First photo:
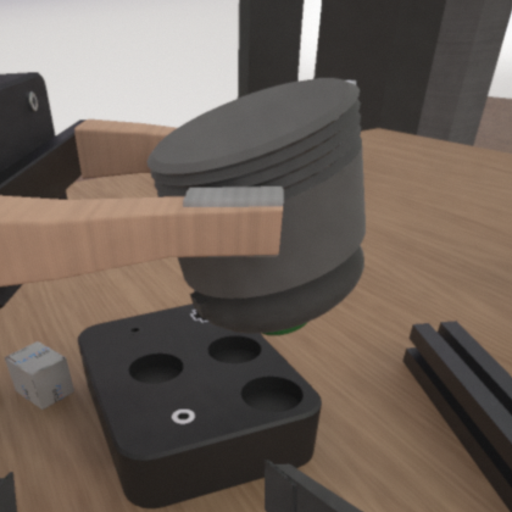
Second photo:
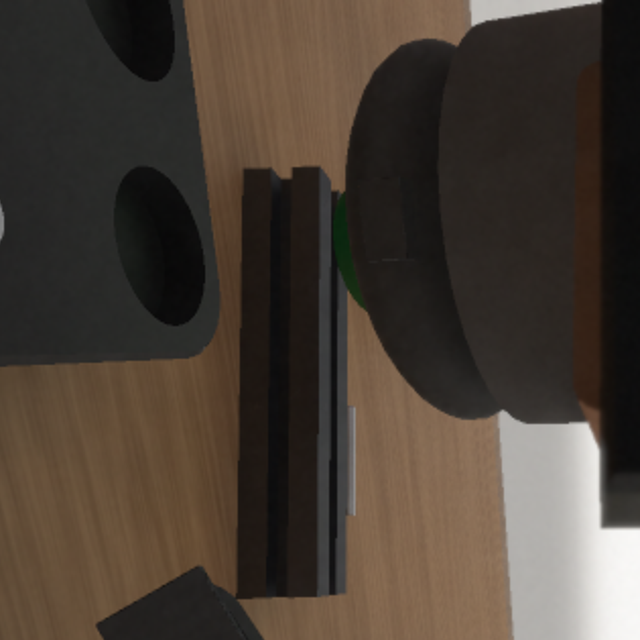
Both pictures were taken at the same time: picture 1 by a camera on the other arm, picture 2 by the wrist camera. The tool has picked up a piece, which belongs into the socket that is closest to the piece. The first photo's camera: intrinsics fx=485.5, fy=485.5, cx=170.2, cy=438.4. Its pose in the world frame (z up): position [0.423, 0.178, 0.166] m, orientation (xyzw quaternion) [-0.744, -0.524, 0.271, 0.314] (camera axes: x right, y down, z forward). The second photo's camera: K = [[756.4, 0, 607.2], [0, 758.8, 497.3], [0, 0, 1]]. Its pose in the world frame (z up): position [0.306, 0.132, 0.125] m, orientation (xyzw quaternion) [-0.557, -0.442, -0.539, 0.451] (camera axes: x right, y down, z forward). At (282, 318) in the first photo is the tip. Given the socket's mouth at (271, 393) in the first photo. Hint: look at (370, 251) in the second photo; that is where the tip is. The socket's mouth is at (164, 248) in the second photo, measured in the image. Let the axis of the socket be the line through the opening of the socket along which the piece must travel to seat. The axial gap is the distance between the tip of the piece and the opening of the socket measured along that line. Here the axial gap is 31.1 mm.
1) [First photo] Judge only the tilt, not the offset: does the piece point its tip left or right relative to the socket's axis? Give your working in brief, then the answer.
Tip at (282, 318)
50 mm back along its center line: (252, 158)
If it were straight, that would be at (297, 145)
The difference has a component of 43.1 px left
At about 3.86 px/mm, that's 43.1 / 3.86 = 11.2 mm
Its tail end leans asin(11.2 / 50) = 13° that way, so its tip points right
Answer: Right

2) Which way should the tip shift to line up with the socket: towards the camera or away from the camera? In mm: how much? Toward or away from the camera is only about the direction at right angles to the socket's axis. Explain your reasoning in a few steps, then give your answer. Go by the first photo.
The first photo: tip at (282, 318), socket at (271, 393)
The second photo: tip at (370, 251), socket at (164, 248)
Let g be the gap along the axis, d the offset away from the first photo's camera, and s the offset to the right in the first photo
s ≈ 1.6 mm
In the first photo it looks 25.0 mm out along the axis: 0.81 g + 0.59 d = 25.0
In the second photo it looks 1.3 mm across the axis (down is positive): -0.8 d + 0.6 s = 1.3
Solving: g = 31.2 mm, d = -0.4 mm
Answer: Away, 0.4 mm

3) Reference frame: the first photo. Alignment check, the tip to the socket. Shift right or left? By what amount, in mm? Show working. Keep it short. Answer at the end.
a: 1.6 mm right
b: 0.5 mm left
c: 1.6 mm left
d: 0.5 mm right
Tip at (282, 318), socket at (271, 393)
Gap along the axis ≈ 31.1 mm
Pushed straight in, it lands at (276, 394)
Its miss has a component of 4.4 px right
Scale that way ≈ 2.72 px/mm
Offset = 4.4 / 2.72 = 1.6 mm
Answer: c

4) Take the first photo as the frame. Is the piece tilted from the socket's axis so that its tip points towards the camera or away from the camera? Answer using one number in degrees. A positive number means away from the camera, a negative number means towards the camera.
+6
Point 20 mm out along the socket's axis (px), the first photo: (275, 346)
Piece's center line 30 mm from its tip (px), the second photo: (556, 235)
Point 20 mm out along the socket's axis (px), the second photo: (294, 244)
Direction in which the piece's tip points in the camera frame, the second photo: [-0.97, -0.01, 0.26]
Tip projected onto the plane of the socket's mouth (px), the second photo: (169, 257)

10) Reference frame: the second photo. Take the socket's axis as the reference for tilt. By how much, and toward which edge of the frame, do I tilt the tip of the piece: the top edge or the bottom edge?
3° toward the top edge

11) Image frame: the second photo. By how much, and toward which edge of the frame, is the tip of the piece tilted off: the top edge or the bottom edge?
3° toward the bottom edge
